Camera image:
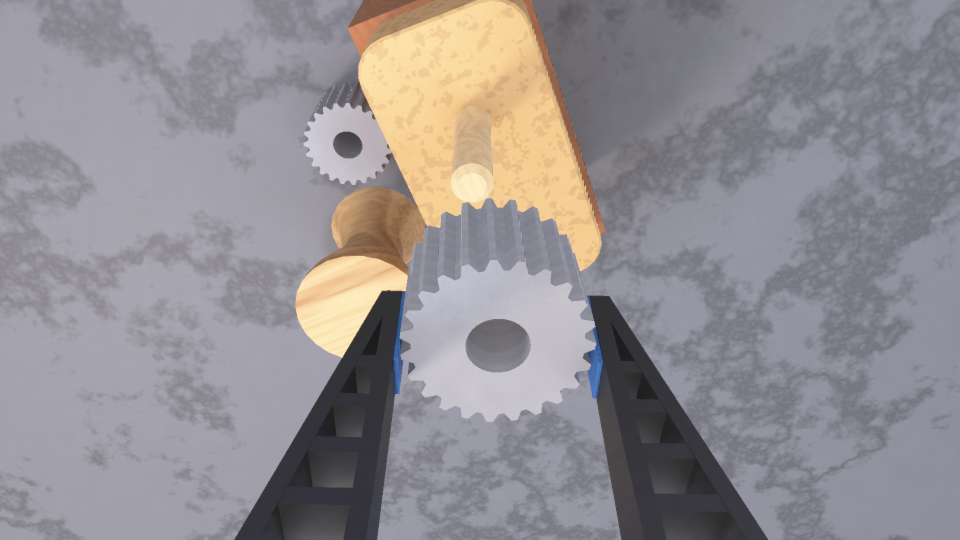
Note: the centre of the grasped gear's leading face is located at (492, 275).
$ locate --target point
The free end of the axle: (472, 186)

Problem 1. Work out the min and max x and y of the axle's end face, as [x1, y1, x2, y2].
[457, 173, 486, 199]

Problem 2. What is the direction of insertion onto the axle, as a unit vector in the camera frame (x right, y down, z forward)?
[-0.01, -0.54, 0.84]

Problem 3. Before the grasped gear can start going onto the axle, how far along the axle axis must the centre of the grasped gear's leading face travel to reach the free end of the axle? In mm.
39.1 mm

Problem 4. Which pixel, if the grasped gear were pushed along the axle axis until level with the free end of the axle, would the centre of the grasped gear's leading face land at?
(489, 187)

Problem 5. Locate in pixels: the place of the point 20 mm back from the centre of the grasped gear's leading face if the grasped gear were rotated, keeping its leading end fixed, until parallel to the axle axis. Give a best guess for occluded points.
(495, 338)

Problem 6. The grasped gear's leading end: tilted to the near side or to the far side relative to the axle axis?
Far side

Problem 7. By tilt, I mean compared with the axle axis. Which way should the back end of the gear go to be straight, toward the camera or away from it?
Away from the camera, by 3.1°.

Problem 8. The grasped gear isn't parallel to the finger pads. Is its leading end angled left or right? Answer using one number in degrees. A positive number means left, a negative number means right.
+0.7

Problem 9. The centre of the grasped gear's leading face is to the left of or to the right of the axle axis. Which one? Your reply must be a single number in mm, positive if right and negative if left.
+4.2

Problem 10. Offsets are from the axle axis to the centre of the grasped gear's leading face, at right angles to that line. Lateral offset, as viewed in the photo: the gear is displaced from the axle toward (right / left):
Right
